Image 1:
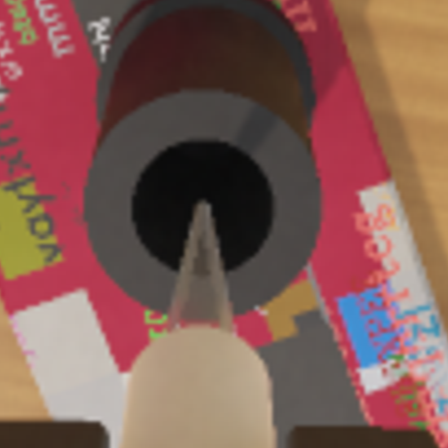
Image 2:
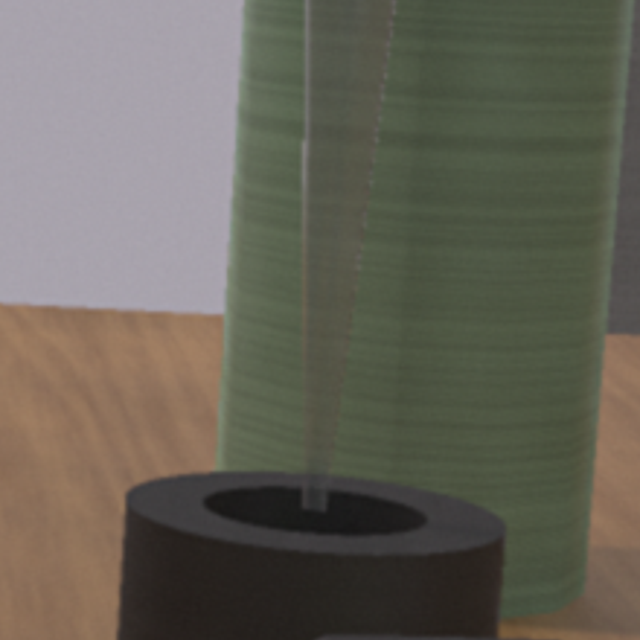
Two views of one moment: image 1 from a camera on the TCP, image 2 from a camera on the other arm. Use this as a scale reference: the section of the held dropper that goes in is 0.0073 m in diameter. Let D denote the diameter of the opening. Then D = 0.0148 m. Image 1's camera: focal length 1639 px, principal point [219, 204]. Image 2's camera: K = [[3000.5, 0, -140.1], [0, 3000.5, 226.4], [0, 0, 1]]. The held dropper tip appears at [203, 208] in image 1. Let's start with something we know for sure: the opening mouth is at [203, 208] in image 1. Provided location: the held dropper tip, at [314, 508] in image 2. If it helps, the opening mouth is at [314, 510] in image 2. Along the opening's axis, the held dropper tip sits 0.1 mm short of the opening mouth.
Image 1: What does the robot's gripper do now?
It's lined up and straight, so guide it straight in.
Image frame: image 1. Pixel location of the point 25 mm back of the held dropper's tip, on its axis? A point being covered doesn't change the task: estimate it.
[201, 293]
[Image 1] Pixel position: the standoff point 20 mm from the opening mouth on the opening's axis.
[201, 273]
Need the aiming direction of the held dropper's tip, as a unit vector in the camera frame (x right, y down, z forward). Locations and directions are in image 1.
[0.00, -0.29, 0.96]
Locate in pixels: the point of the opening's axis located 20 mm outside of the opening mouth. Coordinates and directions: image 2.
[335, 208]
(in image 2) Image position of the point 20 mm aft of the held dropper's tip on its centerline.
[335, 206]
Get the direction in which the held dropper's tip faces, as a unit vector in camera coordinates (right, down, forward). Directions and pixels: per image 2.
[-0.05, 0.99, 0.12]
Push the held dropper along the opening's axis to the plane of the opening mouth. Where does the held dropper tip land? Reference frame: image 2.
[314, 510]
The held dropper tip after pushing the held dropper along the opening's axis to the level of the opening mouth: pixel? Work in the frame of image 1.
[203, 208]
